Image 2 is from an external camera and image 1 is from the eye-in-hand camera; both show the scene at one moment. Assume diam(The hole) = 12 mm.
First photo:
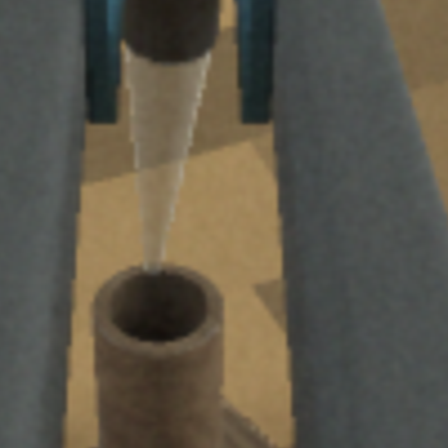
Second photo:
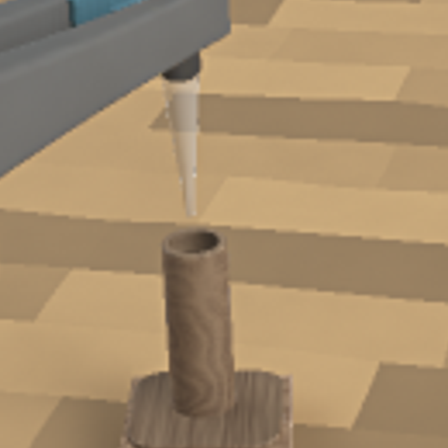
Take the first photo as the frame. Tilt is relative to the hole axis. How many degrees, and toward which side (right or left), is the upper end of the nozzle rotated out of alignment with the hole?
3° to the right

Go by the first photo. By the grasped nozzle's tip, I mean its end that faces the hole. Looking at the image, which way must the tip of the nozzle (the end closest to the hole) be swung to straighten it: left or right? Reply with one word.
right

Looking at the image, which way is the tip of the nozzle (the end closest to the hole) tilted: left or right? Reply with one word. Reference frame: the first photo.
left

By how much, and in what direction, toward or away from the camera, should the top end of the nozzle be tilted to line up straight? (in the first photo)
5° away from the camera

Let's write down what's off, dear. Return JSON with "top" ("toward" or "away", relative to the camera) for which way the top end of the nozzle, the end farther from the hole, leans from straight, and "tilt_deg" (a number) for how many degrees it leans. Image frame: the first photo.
{"top": "toward", "tilt_deg": 5}
